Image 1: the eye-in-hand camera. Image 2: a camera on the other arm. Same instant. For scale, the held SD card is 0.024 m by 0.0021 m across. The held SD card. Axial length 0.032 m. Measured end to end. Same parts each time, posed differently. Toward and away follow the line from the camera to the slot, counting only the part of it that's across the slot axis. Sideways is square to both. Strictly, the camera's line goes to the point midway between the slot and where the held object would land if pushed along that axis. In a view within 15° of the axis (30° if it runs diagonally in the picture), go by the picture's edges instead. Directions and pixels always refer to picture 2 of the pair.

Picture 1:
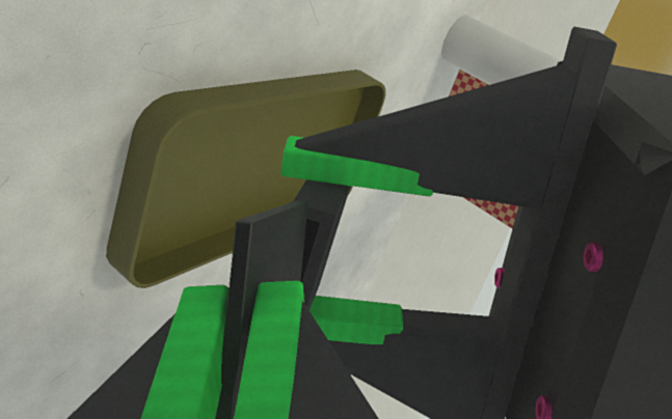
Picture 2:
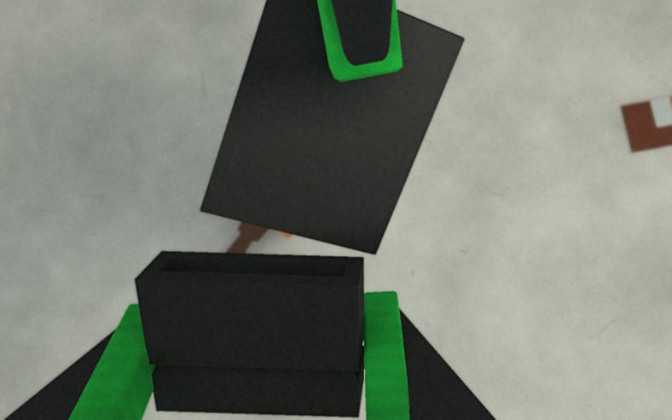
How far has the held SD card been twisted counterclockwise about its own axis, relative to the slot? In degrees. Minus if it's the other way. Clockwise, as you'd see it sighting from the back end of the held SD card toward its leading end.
+14

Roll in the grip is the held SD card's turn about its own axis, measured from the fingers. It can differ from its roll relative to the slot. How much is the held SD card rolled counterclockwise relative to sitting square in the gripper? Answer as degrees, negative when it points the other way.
-7

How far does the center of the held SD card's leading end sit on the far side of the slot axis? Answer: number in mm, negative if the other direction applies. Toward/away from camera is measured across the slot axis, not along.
-2.1

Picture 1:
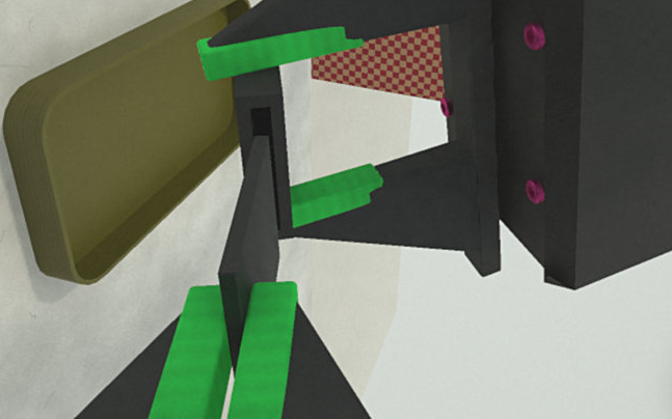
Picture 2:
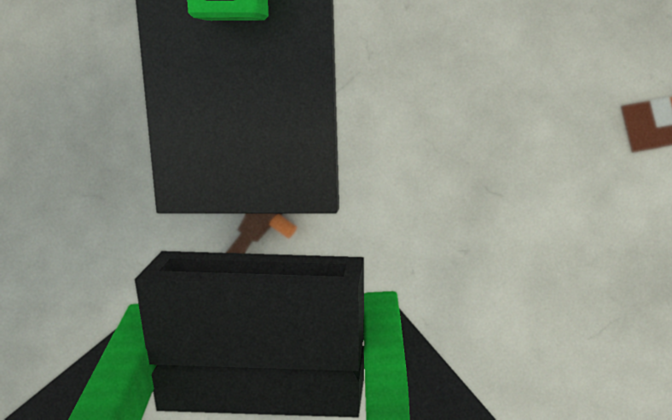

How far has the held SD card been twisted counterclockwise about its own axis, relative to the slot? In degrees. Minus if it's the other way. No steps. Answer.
0

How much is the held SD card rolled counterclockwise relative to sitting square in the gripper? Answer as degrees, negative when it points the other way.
0

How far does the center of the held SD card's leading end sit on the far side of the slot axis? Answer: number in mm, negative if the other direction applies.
0.0

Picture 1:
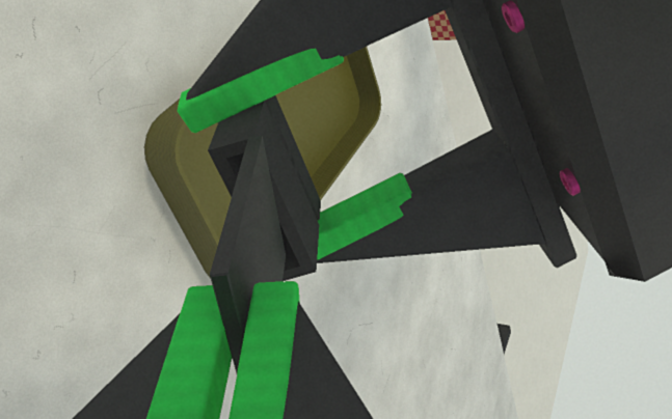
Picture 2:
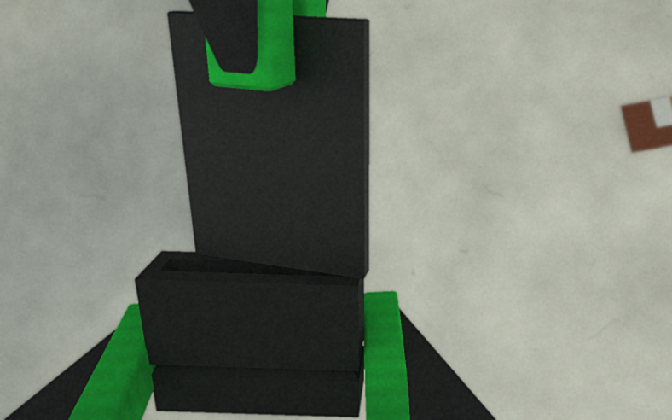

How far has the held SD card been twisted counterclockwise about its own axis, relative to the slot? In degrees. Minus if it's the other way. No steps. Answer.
-12

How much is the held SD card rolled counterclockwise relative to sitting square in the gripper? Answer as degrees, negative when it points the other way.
+5

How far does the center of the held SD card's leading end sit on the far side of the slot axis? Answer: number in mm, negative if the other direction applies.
-3.7

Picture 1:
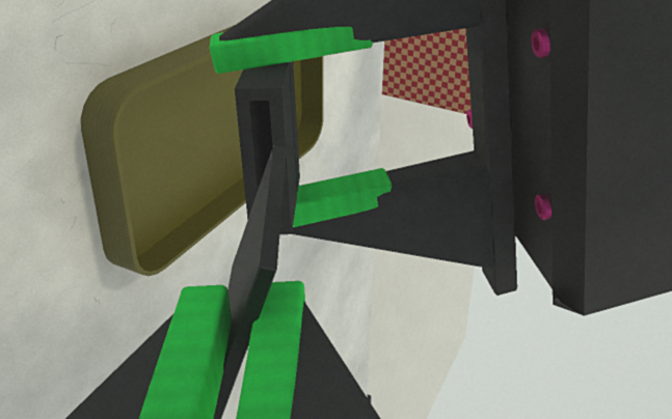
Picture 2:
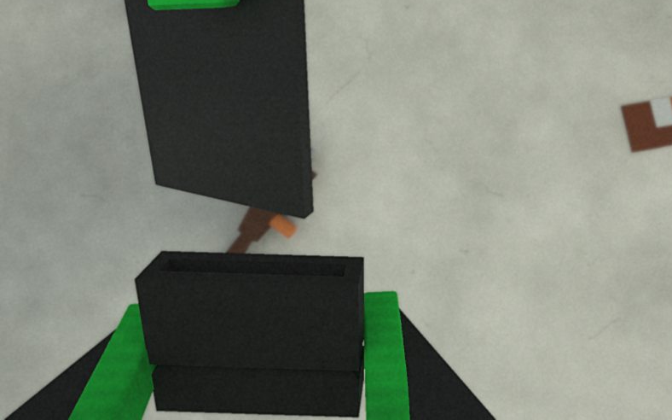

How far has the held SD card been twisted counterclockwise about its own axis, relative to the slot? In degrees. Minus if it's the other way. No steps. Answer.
-21

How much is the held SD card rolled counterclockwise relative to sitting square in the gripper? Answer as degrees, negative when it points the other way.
-21

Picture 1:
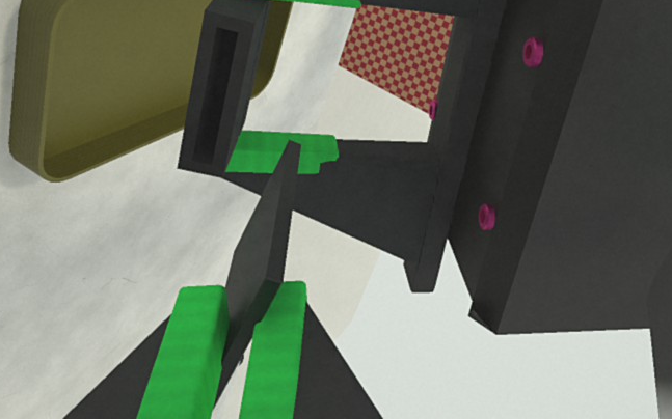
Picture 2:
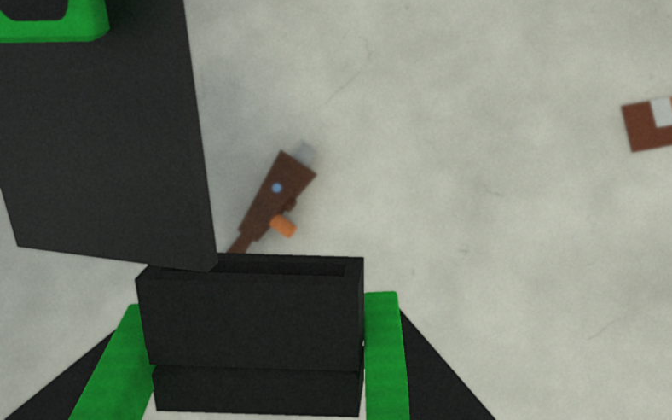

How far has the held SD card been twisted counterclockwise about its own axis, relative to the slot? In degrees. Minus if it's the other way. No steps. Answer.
-11

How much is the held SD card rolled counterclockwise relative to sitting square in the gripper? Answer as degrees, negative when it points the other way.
-26

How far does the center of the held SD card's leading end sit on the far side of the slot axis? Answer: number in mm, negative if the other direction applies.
-6.2

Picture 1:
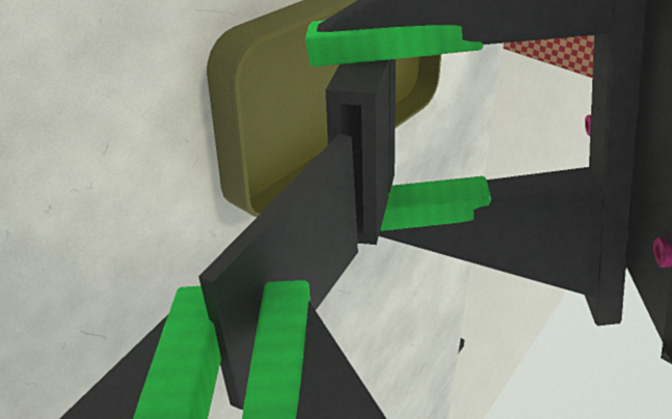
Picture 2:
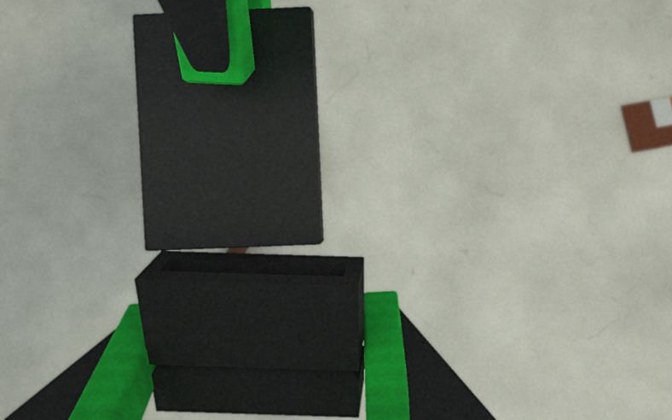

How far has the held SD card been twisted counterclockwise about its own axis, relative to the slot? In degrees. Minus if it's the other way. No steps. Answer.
0

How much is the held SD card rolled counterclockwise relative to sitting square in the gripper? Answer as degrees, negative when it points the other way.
+2
